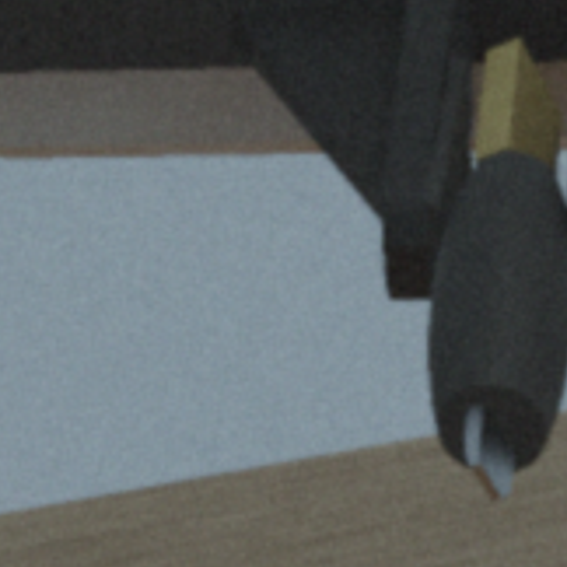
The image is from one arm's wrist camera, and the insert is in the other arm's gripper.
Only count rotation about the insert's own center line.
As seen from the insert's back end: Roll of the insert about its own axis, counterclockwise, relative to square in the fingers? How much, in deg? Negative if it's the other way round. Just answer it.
-23.8
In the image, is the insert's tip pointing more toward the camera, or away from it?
toward
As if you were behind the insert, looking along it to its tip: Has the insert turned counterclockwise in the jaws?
no
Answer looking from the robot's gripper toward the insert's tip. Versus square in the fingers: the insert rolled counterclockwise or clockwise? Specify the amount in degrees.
clockwise, 23.8°
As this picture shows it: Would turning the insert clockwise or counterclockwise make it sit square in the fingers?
clockwise
